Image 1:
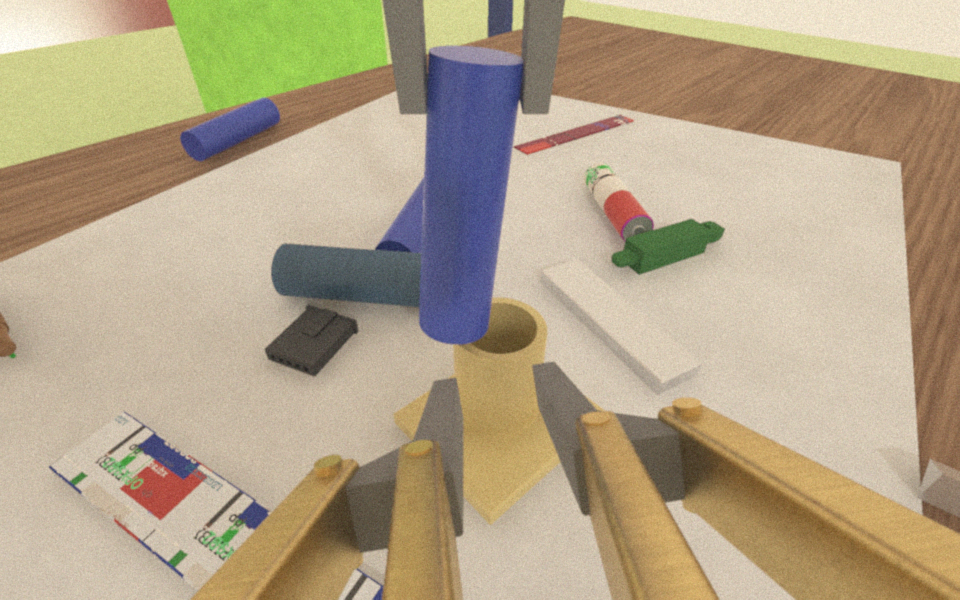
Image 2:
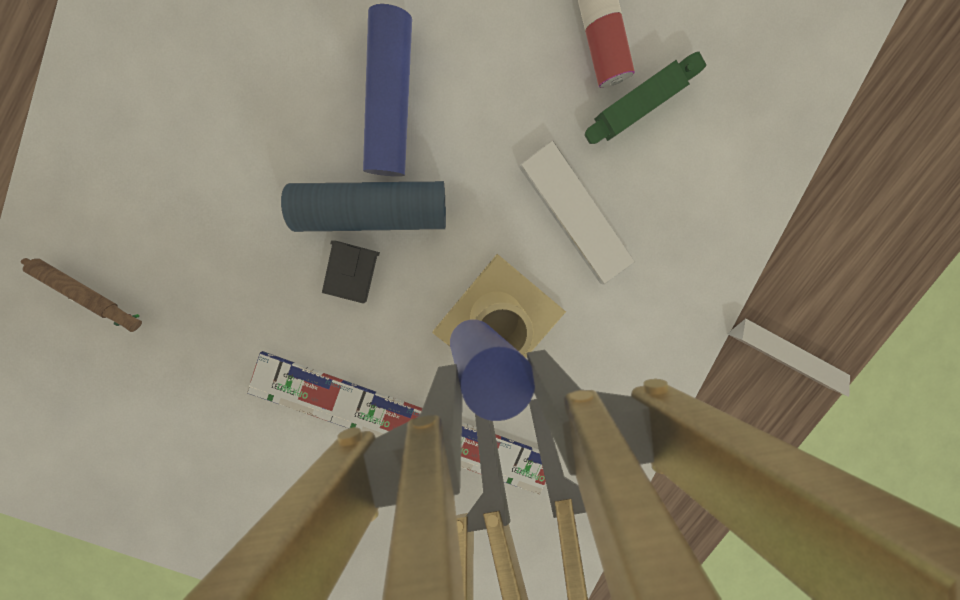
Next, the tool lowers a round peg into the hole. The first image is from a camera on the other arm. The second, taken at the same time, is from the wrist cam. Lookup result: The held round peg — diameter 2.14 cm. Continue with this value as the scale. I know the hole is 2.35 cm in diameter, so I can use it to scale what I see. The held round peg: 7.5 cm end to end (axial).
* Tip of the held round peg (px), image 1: (453, 322)
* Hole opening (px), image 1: (499, 326)
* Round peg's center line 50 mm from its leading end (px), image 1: (467, 164)
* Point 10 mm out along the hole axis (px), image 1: (500, 302)
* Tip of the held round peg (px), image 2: (472, 342)
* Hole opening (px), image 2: (502, 333)
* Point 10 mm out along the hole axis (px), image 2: (504, 338)
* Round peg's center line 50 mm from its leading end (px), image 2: (486, 365)
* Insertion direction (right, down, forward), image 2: [-0.03, -0.16, 0.99]
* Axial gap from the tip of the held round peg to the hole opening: 3 mm
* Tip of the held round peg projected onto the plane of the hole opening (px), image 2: (472, 340)
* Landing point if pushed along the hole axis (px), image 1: (454, 329)

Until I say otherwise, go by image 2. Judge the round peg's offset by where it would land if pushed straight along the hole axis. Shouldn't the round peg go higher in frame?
Yes

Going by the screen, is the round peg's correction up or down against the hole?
The correction is up on the screen.

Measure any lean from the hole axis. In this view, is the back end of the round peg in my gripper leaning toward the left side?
No

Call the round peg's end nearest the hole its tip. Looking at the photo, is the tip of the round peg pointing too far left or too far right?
It's pointing too far left.

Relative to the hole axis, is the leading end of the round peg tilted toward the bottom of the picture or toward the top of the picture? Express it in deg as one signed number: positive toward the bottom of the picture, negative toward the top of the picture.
6

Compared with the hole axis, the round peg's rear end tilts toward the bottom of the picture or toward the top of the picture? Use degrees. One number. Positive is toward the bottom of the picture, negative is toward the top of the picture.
-6

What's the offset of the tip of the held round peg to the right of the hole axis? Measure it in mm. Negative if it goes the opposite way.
-14

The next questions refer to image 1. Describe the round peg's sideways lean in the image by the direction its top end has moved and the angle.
Right, 5°

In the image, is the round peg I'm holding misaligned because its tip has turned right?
No

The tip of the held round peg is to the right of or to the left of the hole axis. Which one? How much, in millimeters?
Left, 14 mm
